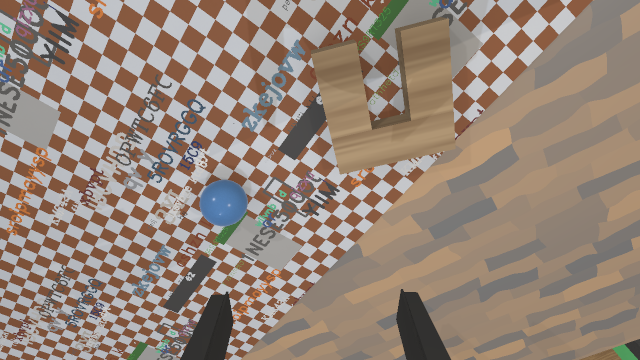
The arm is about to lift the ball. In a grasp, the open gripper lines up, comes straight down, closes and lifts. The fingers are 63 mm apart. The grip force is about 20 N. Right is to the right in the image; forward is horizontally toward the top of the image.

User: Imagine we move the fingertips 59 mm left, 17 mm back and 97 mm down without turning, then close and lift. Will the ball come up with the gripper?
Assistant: Yes.

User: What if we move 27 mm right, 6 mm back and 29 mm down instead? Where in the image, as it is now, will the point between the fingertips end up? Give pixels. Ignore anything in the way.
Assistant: (372, 263)

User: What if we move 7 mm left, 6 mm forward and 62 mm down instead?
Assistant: (301, 204)

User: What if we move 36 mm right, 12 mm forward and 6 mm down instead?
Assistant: (409, 269)
